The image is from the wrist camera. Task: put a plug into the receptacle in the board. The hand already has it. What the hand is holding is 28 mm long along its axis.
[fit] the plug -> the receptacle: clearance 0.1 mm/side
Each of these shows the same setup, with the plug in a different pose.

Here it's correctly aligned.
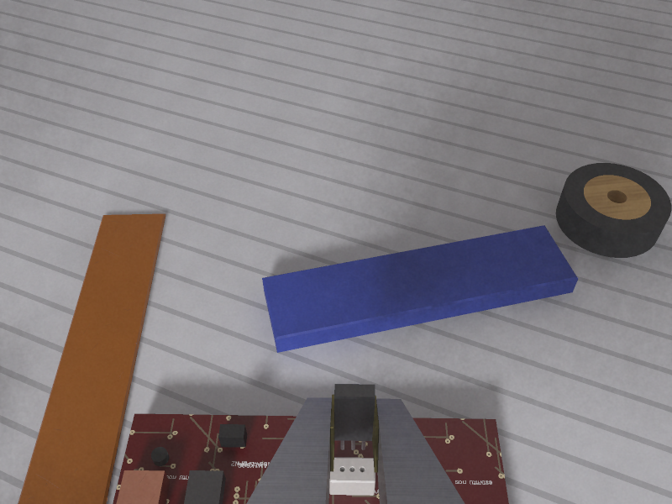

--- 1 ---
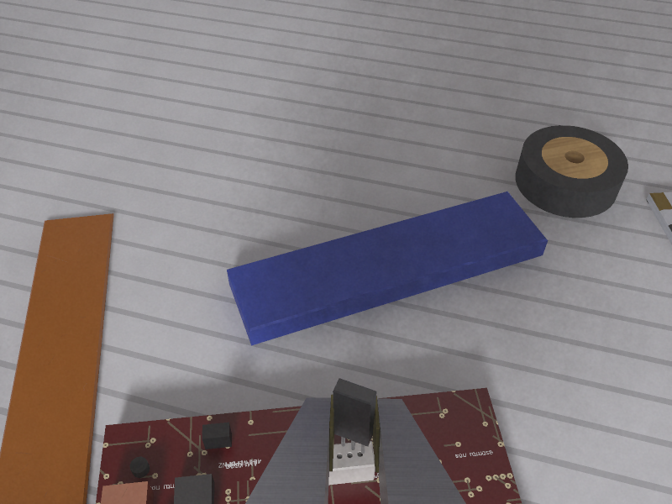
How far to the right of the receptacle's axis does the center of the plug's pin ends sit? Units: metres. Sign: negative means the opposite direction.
0.0007

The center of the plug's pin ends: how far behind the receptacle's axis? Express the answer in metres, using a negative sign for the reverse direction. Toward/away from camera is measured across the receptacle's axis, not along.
0.0013

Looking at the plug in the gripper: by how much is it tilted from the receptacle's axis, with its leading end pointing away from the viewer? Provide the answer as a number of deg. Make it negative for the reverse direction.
0
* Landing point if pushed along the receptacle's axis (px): (352, 450)

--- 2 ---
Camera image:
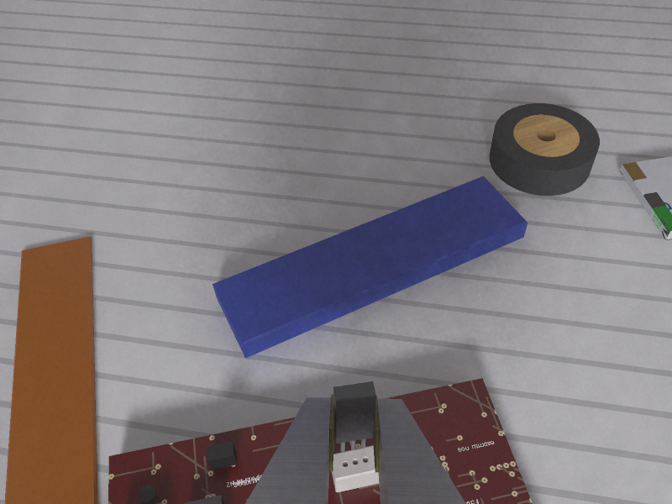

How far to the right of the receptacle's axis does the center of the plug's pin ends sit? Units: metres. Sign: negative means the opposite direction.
-0.0005

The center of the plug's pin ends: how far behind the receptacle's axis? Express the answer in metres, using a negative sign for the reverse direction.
0.0018

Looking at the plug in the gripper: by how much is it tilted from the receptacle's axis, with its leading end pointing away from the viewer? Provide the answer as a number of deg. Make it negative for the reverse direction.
-2
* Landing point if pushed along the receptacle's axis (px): (353, 454)

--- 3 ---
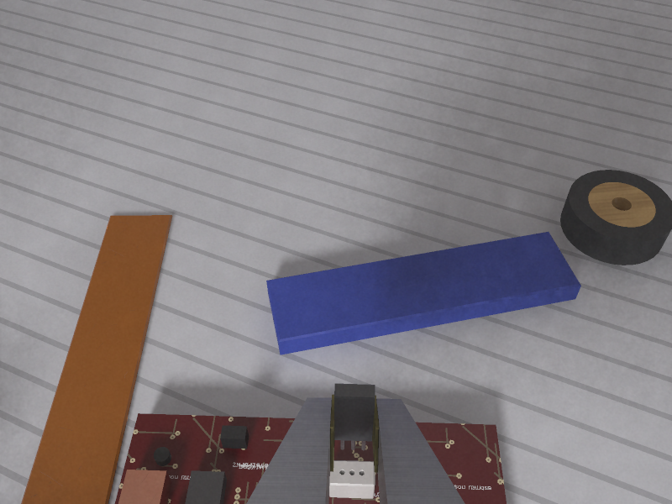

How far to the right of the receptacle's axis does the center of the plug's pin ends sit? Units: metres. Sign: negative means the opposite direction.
0.0000

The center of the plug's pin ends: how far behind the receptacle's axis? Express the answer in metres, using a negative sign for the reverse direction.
0.0000

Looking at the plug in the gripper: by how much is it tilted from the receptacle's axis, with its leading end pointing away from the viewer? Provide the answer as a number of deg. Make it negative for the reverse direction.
0
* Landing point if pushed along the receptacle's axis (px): (352, 472)
